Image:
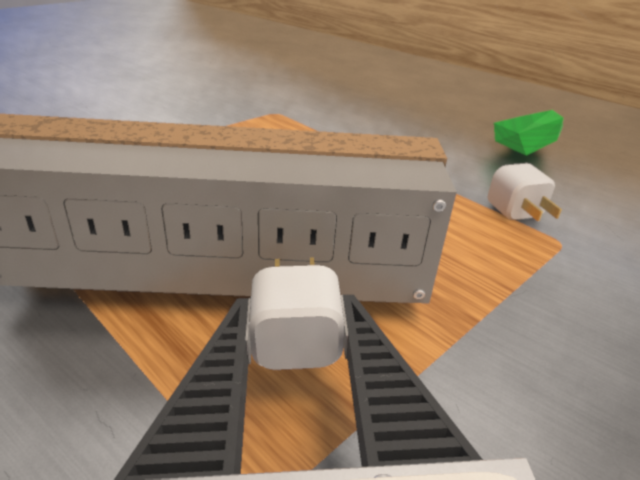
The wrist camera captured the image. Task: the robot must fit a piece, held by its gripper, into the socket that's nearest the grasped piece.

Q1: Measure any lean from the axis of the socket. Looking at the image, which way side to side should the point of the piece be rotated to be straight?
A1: Right
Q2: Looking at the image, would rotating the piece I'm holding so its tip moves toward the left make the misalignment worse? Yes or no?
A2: Yes
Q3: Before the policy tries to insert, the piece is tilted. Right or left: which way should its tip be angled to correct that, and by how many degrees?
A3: Right, 3 degrees
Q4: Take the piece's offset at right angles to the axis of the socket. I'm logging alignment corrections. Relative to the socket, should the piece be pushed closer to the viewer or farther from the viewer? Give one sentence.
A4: It should be pushed closer to the viewer.
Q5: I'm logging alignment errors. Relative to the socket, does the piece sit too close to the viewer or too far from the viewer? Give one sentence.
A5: It sits too far from the viewer.
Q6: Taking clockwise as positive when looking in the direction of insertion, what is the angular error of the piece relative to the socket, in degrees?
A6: -3°
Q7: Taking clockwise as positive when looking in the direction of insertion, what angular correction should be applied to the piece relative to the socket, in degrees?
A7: 3°
